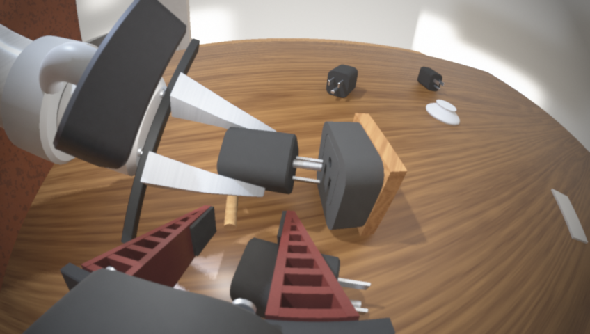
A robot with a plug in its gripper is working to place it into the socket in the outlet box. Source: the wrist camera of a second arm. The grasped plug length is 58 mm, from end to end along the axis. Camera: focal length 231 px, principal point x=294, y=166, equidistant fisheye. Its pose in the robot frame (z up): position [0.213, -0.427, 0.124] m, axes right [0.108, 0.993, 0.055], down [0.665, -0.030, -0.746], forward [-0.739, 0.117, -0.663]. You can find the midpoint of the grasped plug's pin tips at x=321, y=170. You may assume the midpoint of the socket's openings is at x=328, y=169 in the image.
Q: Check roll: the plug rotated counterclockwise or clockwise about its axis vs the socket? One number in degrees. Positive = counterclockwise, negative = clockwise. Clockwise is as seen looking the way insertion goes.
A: -33

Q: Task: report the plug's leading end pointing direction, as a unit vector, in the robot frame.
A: [0.29, 0.96, 0.02]

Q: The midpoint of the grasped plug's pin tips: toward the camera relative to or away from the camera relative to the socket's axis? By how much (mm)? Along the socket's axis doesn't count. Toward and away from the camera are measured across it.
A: Can't tell exactly from this view: somewhere between 3 mm toward and 7 mm away. A closer look or another angle would help.

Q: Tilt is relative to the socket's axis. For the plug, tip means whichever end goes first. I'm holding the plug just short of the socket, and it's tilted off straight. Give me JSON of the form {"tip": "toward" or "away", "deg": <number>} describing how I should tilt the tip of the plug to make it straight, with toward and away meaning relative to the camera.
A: {"tip": "away", "deg": 13}

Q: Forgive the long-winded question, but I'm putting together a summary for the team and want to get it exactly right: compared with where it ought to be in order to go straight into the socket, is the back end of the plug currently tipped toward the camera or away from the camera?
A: Away

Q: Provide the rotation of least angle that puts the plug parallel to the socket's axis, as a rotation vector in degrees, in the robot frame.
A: [-1, 0, 17]

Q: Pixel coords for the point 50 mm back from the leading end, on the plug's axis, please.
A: x=241, y=158

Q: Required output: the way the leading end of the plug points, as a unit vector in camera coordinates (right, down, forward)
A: [0.98, 0.15, -0.12]

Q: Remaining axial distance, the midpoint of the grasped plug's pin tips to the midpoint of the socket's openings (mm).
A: 4 mm

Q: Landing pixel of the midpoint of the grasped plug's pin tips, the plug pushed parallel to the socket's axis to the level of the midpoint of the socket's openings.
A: x=329, y=170

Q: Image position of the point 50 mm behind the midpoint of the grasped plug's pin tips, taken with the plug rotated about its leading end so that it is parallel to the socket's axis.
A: x=236, y=173
